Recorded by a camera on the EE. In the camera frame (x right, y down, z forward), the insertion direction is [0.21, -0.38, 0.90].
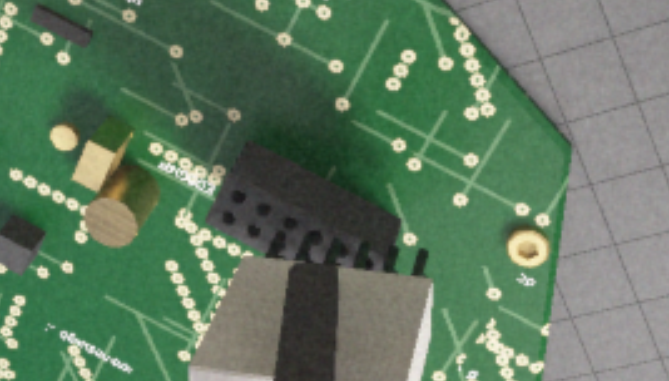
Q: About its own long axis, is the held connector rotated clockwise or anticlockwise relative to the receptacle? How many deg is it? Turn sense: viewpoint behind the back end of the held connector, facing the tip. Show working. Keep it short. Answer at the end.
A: Across its tip, its midline runs from (280, 248) to (422, 265)
Matched to the receptacle, that would run from (286, 223) to (415, 290)
So it's rolled about 25° anticlockwise
Final answer: 25° anticlockwise
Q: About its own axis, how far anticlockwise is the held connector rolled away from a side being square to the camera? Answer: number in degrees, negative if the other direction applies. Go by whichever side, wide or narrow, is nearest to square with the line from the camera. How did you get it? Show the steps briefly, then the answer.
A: Across its tip, its midline runs from (280, 248) to (422, 265)
Square to the camera, that would run from (283, 231) to (419, 282)
So it's rolled about 16° anticlockwise
Final answer: 16
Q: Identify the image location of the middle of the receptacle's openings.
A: (296, 241)
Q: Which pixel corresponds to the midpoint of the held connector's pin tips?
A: (351, 256)
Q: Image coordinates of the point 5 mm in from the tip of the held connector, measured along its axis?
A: (342, 280)
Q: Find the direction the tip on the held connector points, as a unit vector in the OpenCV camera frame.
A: [0.21, -0.38, 0.90]
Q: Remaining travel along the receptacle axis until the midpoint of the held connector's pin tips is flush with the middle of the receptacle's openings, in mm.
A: 1.2 mm
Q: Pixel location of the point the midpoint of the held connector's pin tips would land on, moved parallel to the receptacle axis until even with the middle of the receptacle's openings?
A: (352, 251)
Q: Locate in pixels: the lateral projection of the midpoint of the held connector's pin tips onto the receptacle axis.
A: (293, 246)
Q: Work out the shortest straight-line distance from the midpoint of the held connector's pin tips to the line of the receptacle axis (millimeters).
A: 7.1
